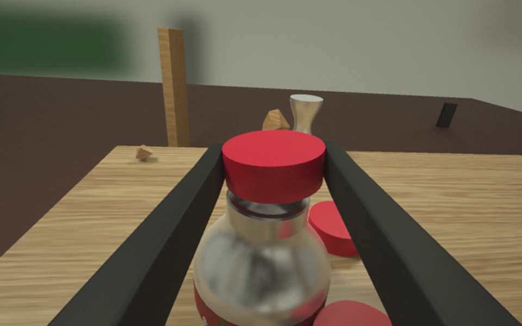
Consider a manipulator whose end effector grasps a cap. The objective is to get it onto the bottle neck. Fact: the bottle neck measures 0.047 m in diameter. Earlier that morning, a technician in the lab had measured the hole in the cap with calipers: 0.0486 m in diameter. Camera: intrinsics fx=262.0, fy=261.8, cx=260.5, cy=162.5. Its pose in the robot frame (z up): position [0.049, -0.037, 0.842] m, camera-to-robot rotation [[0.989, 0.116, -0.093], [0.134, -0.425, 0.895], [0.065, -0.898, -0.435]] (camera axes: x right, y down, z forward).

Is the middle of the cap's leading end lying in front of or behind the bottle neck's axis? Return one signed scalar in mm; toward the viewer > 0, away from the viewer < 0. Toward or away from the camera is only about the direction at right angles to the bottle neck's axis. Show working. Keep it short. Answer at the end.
Leading end at (273, 177), bottle neck at (268, 193)
Gap along the axis ≈ 11.0 mm
Pushed straight on, it lands at (272, 195)
Its miss has a component of 1.4 px toward the viewer
Scale that way ≈ 0.97 px/mm
Offset = 1.4 / 0.97 = 1.4 mm
Final answer: 1.4

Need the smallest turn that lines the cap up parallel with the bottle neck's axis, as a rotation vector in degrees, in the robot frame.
[1, 6, 0]

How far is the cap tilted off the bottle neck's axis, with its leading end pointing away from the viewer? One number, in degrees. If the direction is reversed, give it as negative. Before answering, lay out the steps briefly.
If it were straight, the cap would be seen about 61° from end-on
It's seen about 62° from end-on
Its top leans 62 - 61 = 1° away from the viewer, so its leading end points toward the viewer
Final answer: -1

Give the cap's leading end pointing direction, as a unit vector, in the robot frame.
[0.11, -0.01, -0.99]

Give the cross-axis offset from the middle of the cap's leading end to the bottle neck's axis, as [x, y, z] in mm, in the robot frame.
[-2.3, 1.4, 0.0]

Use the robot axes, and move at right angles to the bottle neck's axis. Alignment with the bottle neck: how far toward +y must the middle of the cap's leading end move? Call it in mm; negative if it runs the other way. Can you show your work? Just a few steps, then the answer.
Move to the right ≈ -2.2 mm, along [1.00, 0.05, 0.00]
Move away from the viewer ≈ 1.5 mm, along [-0.05, 1.00, 0.00]
y: -2.2 × 0.05 + 1.5 × 1.0 = 1.4 mm
Final answer: 1.4

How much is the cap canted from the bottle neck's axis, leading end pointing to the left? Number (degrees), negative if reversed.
-6
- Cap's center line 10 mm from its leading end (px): (273, 160)
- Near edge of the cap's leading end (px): (271, 204)
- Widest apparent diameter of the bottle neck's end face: 81 px
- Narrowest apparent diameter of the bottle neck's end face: 44 px
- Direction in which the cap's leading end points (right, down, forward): [0.04, 0.91, 0.41]
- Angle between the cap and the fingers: 90°
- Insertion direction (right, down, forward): [-0.06, 0.90, 0.44]
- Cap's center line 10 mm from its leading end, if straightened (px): (275, 161)
